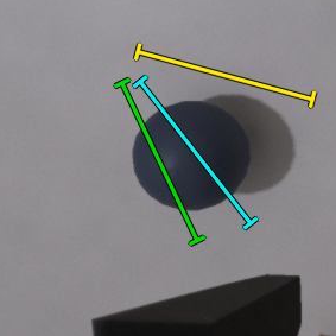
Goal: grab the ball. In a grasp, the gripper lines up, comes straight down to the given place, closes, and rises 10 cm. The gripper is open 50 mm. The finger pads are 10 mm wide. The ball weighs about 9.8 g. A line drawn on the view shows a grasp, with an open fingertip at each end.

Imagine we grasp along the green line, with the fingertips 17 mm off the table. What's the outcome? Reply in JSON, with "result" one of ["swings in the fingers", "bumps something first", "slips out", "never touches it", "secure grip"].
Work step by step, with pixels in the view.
Open fingertips: (122, 83) and (197, 240)
Way in: clear.
The fingers overlap it by 13 mm from their tips.
Width at the pads: 29 mm
Once gripped, the pads press on it about 20° from head-on.
Weight: about 9.8 g
Center of mass: (192, 155), 9 mm horizontally from the middle of where it's gripped
The pads can hold that.
Answer: {"result": "secure grip"}
